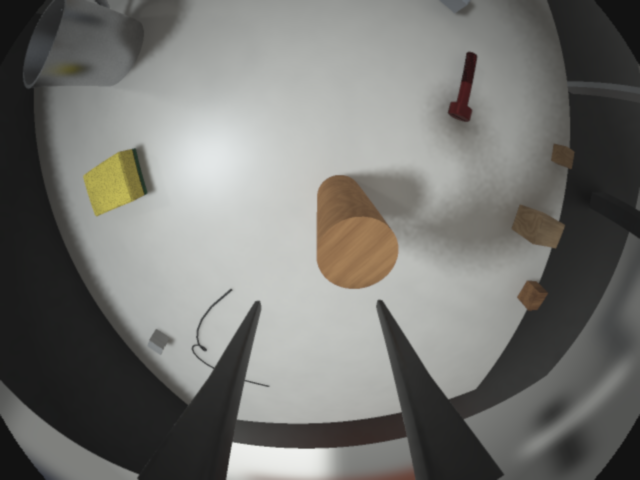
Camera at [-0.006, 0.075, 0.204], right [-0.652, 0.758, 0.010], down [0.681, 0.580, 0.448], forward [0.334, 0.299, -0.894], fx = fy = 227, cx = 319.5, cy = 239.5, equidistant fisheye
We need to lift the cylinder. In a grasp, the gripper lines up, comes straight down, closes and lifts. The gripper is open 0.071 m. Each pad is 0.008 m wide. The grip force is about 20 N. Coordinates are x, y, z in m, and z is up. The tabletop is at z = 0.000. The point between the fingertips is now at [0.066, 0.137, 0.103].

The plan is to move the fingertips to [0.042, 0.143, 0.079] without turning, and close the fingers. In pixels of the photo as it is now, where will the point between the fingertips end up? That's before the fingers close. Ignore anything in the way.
[349, 264]

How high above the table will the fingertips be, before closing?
0.079 m

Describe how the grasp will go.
It slips out as the fingers close.
